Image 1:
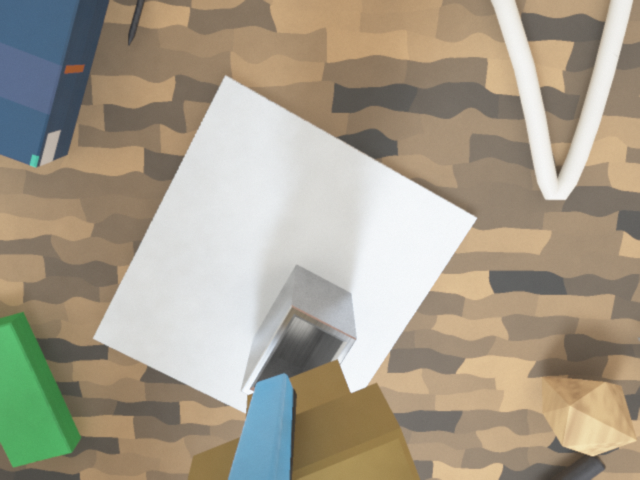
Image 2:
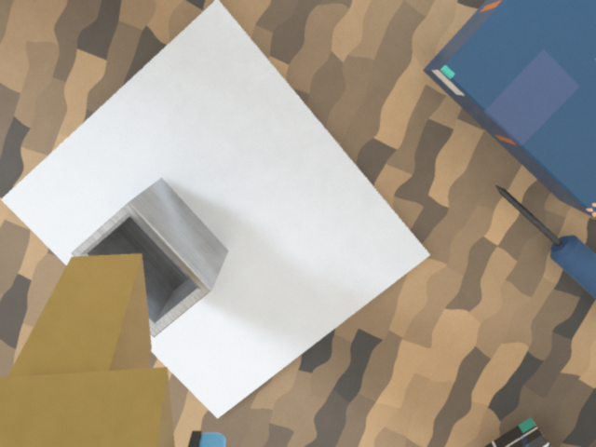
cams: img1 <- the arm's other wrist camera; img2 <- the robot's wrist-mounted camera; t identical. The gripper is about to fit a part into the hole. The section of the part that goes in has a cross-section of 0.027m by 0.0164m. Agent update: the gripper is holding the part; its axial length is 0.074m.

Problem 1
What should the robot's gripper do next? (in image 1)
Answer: Tilt the part's rear end 5° to the left and 10° away from the viewer, pivoting on its leading end. Roll it 40° anticlockwise, as seen from its rear end. Shift the part 2.3 mm to the left and 1.1 mm toward the viewer. Then guide it straight in.
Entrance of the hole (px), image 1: (297, 365)
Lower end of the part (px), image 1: (303, 403)
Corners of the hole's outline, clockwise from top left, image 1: (295, 318), (343, 342), (300, 411), (253, 388)
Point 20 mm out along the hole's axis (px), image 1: (295, 401)
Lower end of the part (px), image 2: (113, 304)
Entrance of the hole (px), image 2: (141, 272)
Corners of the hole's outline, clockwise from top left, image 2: (85, 254), (128, 216), (196, 289), (153, 324)
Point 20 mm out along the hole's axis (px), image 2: (119, 299)
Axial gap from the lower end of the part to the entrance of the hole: 19.0 mm
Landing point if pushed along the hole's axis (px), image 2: (134, 277)
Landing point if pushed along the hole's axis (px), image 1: (305, 369)
